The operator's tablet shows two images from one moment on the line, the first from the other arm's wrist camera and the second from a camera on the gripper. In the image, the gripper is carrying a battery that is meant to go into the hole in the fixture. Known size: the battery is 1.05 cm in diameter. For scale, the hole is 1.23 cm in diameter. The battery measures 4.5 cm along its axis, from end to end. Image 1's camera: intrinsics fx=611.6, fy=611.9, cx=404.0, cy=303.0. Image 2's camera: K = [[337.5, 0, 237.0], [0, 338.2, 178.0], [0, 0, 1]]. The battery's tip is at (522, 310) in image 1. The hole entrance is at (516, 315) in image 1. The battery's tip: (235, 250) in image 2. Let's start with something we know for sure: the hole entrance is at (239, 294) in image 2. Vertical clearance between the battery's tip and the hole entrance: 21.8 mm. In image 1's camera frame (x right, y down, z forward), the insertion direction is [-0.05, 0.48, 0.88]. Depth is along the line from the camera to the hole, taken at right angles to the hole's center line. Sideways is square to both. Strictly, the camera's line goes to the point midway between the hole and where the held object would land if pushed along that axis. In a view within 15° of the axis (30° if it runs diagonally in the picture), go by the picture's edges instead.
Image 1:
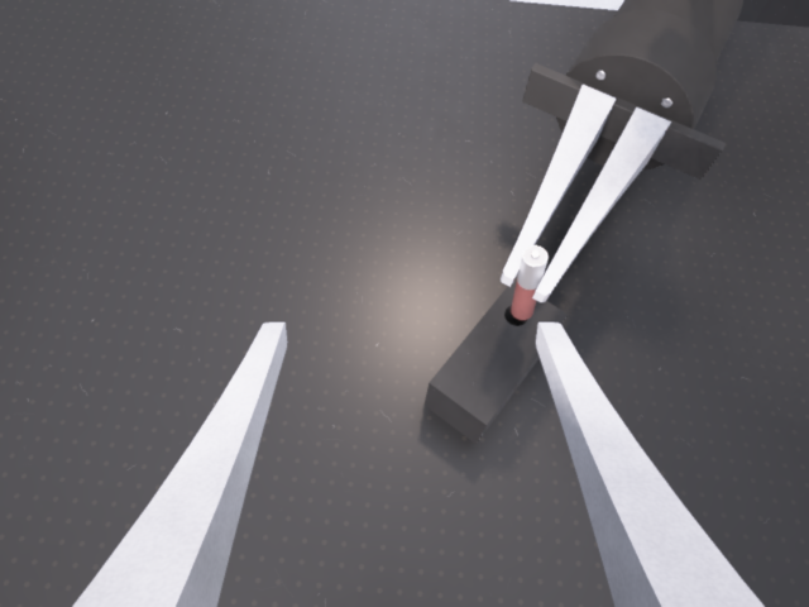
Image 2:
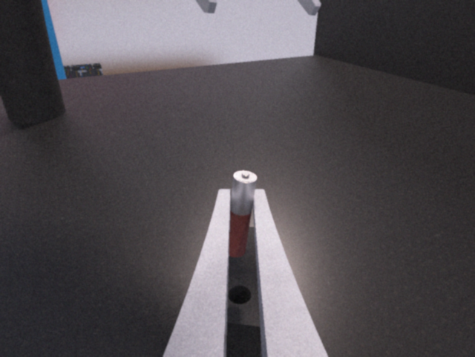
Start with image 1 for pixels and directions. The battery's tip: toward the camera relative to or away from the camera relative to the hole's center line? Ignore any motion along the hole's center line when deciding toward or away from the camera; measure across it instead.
toward

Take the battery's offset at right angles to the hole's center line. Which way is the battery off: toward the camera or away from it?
Toward the camera, 9.1 mm.

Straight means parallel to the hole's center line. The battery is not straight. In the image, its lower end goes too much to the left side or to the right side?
right

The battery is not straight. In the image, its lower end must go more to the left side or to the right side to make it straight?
left

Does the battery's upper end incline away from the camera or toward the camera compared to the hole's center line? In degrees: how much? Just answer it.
1° away

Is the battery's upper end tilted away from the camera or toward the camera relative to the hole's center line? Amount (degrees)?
1° away
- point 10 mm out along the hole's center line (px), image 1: (520, 306)
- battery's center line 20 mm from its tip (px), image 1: (527, 287)
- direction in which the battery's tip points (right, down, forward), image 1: [0.04, 0.53, 0.85]
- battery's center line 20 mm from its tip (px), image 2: (239, 219)
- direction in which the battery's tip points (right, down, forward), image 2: [-0.11, 0.86, 0.50]
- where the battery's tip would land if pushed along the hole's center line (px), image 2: (235, 281)
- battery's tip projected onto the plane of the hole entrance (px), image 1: (512, 331)

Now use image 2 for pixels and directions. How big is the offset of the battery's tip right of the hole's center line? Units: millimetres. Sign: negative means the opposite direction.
-2.3

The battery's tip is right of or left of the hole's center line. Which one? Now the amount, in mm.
2.3 mm left
